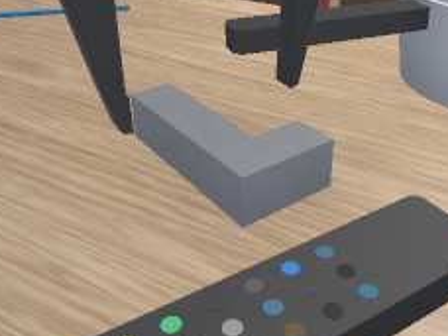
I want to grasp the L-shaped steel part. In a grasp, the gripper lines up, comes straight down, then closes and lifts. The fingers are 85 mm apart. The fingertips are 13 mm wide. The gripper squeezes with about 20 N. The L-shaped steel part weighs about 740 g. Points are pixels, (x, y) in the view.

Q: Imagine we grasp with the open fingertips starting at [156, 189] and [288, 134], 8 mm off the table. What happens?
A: It's held firmly, and lifts cleanly.
